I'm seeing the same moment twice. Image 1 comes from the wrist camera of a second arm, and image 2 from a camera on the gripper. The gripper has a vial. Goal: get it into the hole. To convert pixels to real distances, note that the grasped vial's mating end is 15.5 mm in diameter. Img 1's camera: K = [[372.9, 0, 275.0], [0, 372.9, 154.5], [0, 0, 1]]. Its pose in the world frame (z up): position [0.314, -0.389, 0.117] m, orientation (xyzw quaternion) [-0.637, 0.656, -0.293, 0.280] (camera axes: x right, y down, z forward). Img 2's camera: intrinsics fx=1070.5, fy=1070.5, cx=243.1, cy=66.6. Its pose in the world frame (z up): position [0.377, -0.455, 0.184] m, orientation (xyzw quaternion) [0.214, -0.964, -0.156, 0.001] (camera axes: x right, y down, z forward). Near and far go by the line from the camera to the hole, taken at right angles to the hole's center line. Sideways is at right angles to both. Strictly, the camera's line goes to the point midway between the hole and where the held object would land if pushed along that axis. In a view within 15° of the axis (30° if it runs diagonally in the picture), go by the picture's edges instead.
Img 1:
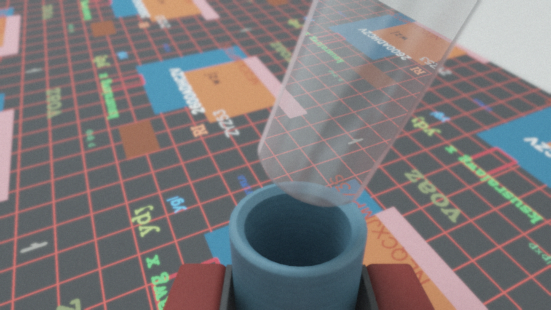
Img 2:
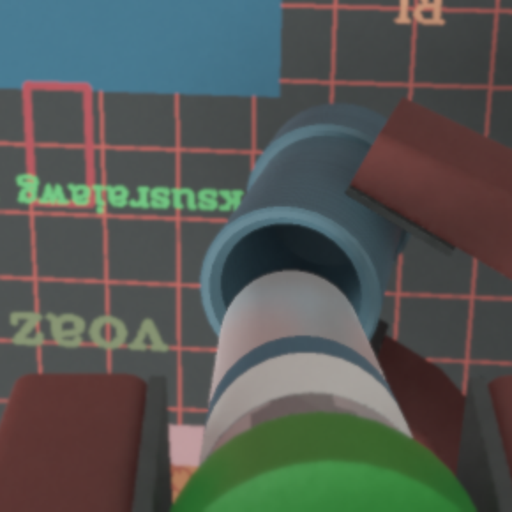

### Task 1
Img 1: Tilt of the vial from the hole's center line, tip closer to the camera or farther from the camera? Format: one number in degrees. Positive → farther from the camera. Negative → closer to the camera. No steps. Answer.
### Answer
3
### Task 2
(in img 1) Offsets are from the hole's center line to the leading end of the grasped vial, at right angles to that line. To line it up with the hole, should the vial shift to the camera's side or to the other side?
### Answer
the other side
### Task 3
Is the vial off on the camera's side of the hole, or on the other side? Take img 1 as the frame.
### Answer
the camera's side
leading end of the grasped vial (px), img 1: [308, 169]
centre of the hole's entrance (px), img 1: [297, 219]
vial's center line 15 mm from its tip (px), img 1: [355, 75]
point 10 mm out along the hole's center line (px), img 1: [299, 168]
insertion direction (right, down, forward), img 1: [0.00, 0.85, 0.52]
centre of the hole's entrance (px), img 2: [288, 295]
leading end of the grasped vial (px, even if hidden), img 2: [290, 340]
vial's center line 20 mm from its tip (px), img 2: [297, 389]
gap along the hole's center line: 11.2 mm
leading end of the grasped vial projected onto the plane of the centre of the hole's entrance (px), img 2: [308, 297]
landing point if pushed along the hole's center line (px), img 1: [305, 229]
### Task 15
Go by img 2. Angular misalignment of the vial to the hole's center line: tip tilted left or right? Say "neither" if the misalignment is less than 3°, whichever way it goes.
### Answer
left
